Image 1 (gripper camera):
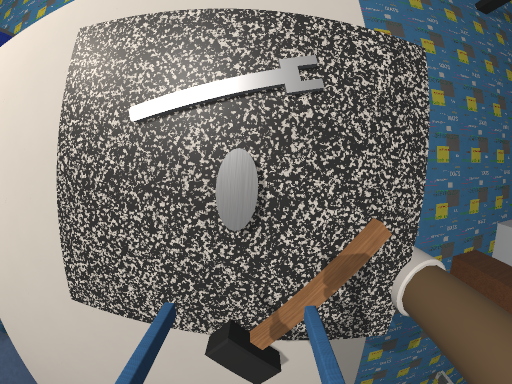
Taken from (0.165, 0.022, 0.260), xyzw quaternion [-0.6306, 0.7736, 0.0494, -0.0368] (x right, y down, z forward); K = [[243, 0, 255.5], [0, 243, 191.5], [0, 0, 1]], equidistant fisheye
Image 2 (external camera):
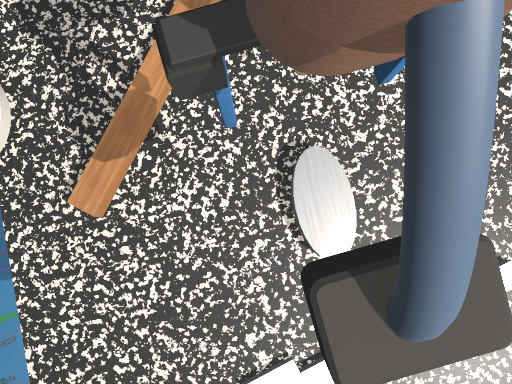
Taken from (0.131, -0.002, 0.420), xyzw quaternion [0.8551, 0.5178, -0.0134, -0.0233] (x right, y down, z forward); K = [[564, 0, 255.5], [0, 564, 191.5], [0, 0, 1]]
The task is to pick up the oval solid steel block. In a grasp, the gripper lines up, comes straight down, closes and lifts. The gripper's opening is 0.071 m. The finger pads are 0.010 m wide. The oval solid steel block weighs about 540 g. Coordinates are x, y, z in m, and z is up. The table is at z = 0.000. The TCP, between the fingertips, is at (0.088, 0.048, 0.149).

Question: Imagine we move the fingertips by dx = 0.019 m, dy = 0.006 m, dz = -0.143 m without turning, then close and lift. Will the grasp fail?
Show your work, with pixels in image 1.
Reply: Open fingertips: (206, 220) and (271, 220)
Their height above the table: 0.006 m
Way in: clear.
The fingers overlap it by 0.020 m from their tips.
They meet a corner or a slope.
That's too steep for friction to hold.
Answer: Yes

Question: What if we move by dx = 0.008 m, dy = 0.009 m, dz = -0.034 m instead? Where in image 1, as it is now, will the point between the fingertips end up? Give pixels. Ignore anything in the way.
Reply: (226, 276)

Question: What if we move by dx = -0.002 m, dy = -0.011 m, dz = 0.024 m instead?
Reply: (259, 342)

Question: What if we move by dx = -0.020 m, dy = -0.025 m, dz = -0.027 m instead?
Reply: (285, 307)

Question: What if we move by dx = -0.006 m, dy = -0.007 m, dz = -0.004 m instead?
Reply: (253, 315)
